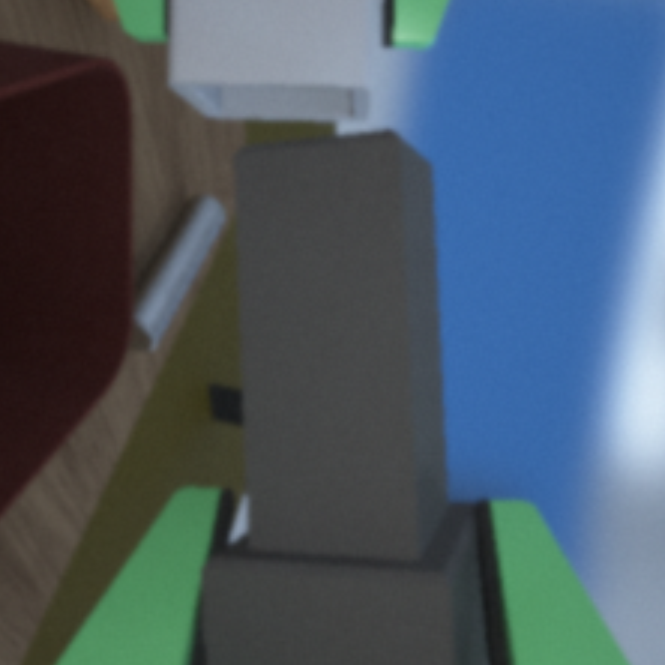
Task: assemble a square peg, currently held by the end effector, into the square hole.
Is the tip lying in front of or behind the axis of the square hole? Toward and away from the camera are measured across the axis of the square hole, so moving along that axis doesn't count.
In front
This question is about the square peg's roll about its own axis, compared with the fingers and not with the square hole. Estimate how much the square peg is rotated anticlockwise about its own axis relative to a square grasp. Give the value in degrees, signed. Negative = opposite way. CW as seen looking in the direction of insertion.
16
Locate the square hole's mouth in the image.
(278, 104)
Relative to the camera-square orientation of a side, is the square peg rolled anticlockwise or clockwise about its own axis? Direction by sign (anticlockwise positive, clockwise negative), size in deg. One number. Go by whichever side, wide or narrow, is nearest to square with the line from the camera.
17
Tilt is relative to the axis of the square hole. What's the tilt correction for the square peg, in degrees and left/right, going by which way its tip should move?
4° right
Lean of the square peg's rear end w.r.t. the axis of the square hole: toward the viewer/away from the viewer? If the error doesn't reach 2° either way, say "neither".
Toward
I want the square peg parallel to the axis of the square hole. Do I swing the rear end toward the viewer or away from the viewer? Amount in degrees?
Away, 5°
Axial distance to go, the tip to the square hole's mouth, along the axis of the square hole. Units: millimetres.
8.4 mm
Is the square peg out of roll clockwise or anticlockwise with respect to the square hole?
Anticlockwise
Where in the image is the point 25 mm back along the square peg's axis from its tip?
(347, 333)
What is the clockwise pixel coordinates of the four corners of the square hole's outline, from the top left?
(190, 86), (348, 91), (351, 118), (221, 114)
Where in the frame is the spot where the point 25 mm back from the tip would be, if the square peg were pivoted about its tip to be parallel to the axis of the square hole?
(334, 332)
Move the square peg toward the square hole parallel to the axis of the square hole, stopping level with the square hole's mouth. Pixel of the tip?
(341, 89)
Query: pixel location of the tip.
(339, 151)
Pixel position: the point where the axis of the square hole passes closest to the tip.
(277, 159)
